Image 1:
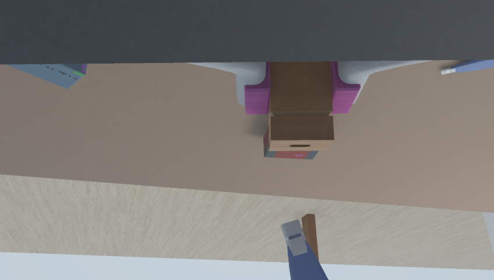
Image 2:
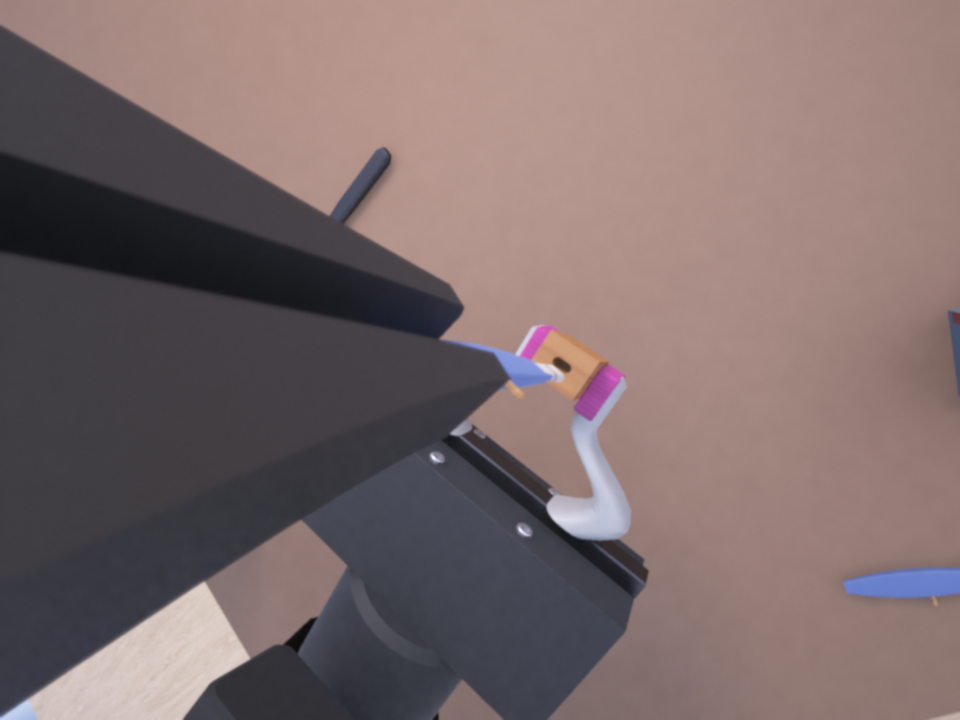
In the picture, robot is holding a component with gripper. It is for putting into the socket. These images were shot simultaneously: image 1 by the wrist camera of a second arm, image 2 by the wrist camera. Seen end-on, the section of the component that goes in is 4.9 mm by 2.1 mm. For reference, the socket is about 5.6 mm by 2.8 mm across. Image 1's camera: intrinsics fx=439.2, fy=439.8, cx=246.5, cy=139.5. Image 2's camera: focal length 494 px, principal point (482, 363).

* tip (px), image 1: (289, 222)
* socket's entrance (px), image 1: (299, 145)
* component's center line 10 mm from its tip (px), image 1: (302, 262)
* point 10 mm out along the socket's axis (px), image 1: (301, 184)
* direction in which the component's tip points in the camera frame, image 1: [-0.29, -0.90, 0.33]
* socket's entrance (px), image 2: (561, 365)
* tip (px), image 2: (555, 373)
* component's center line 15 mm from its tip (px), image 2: (519, 369)
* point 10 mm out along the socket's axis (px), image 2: (553, 365)
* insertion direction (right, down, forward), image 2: [0.35, 0.00, 0.94]
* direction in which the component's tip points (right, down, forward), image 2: [0.61, 0.07, 0.79]
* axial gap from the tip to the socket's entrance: 19.6 mm
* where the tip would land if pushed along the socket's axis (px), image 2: (571, 372)
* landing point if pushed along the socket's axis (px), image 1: (287, 145)

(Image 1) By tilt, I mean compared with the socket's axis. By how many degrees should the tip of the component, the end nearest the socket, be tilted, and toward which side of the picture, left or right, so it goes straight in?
17° to the right

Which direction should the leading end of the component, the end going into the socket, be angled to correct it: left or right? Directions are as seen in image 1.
right

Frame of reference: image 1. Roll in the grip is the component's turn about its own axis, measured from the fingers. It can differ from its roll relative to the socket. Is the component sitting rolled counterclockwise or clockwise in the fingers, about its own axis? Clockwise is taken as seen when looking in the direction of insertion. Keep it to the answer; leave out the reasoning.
counterclockwise

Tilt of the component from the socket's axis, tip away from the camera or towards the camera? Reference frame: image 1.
away

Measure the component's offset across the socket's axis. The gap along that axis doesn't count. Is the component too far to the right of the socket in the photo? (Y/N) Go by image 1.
N

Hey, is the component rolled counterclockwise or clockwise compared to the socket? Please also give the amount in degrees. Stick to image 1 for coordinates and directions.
clockwise, 2 degrees

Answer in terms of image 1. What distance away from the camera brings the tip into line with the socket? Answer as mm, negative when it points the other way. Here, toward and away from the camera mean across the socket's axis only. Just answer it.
+0.4

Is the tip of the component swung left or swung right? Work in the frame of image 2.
It's swung right.

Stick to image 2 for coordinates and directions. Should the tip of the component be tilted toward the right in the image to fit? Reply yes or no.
no
